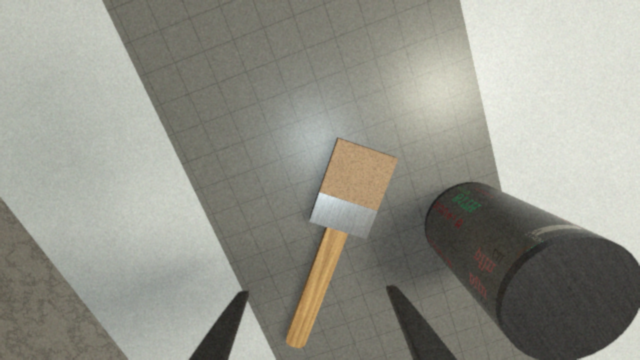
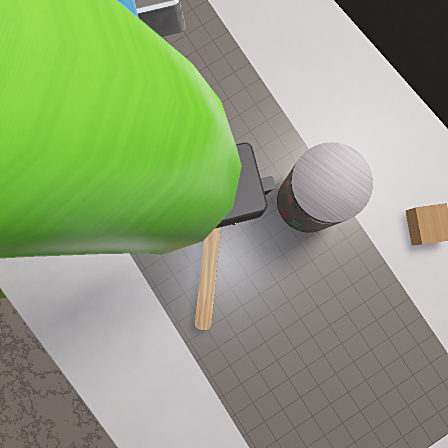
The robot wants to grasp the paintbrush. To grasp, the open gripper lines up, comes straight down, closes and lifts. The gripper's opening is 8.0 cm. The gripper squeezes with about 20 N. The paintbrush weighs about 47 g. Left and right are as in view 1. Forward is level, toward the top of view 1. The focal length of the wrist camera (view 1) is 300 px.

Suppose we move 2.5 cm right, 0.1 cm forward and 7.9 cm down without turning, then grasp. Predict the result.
It's held firmly, and lifts cleanly.
